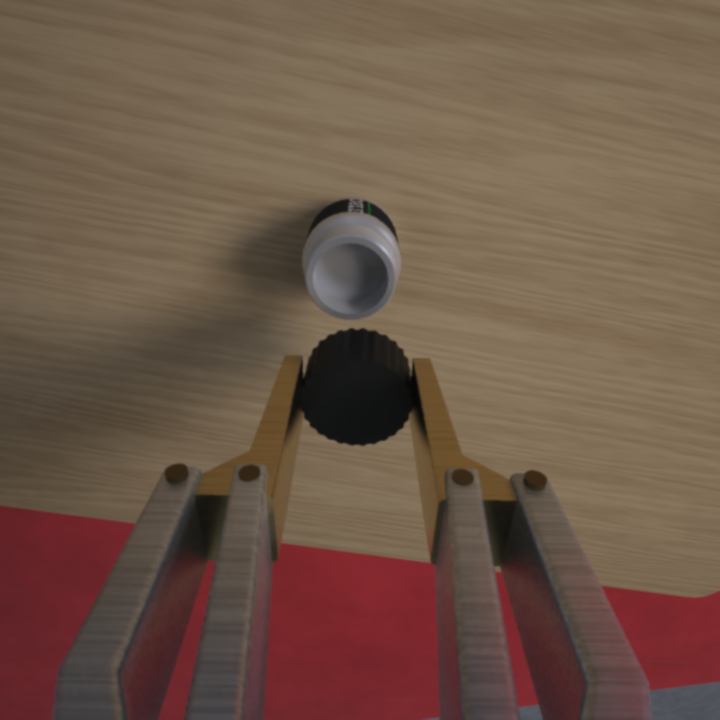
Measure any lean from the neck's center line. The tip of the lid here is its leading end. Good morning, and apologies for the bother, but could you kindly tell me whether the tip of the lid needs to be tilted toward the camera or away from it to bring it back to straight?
Away
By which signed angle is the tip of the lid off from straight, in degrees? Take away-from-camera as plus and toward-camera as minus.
-3°
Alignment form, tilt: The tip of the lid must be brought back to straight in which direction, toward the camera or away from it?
The tip must be brought back 3° away from the camera.
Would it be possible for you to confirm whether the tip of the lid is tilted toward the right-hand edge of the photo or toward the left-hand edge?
It is tilted toward the right-hand edge.
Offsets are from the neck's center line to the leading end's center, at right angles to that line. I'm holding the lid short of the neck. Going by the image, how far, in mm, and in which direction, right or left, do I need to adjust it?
3.3 mm, left
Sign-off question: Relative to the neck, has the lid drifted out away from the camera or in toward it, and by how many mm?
Out away from the camera, 29.0 mm
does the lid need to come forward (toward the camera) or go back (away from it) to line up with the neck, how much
forward, 29.0 mm
